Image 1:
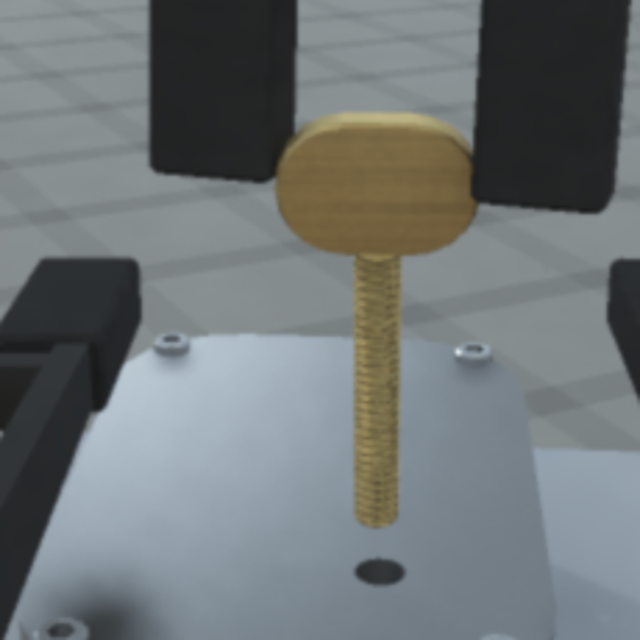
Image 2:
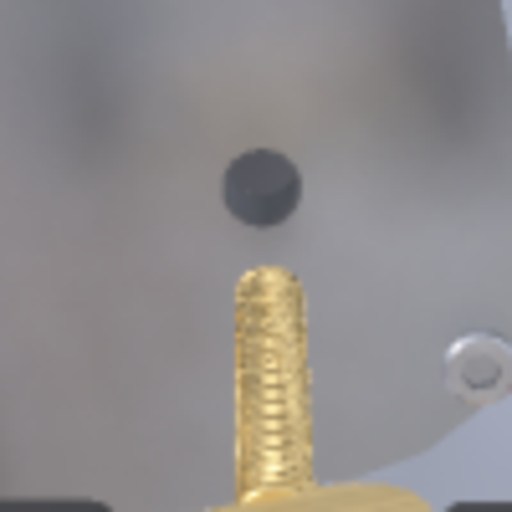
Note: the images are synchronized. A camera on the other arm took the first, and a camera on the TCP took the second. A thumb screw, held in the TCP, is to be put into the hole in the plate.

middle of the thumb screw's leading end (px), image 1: (376, 516)
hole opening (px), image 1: (380, 571)
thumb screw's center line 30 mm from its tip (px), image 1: (377, 201)
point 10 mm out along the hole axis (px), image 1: (382, 474)
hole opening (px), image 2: (261, 188)
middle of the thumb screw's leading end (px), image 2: (269, 295)
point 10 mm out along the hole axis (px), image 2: (262, 241)
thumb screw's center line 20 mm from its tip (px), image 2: (274, 463)
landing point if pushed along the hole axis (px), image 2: (269, 251)
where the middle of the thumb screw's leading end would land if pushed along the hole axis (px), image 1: (374, 594)

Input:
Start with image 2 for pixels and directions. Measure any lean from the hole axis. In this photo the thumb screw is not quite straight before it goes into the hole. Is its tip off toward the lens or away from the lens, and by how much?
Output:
Toward the lens, 6°

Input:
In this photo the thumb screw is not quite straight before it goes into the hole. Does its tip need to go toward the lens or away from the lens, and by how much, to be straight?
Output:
Away from the lens, 6°

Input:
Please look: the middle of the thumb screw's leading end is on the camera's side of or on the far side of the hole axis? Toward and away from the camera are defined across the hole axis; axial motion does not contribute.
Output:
far side
